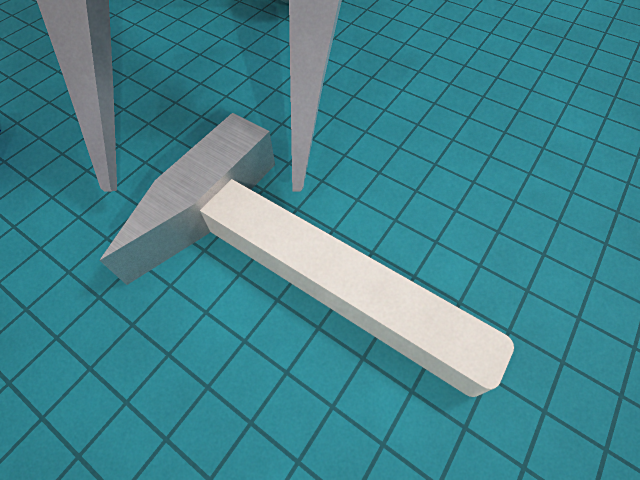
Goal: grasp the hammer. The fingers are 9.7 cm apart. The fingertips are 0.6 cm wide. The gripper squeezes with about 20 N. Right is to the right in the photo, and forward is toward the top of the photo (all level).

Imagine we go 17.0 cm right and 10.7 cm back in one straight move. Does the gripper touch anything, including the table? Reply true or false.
true
